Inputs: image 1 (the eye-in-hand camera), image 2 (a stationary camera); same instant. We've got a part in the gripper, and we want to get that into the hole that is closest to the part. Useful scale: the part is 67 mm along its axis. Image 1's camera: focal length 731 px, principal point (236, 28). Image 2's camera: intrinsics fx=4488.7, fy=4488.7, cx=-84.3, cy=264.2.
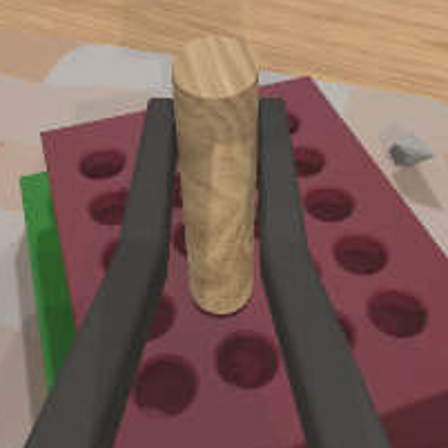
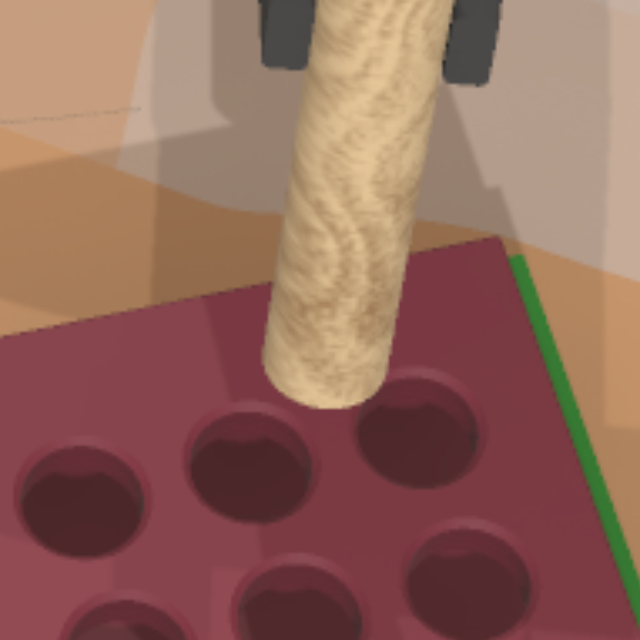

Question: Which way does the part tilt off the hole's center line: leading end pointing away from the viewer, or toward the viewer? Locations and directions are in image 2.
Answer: Toward
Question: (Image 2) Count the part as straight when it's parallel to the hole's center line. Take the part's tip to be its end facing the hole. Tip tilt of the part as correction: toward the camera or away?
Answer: As correction, the tip should be tilted 11° away from the camera.
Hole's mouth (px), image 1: (247, 358)
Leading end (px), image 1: (221, 283)
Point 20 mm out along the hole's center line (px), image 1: (247, 302)
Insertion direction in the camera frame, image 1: [0.01, 0.86, 0.52]
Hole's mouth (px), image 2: (251, 462)
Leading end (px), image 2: (324, 360)
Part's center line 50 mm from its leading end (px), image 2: (377, 42)
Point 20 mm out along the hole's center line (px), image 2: (268, 379)
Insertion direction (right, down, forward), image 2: [-0.03, 0.49, 0.87]
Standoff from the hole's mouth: 25.9 mm
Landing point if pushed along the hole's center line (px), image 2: (300, 468)
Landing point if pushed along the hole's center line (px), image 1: (223, 358)
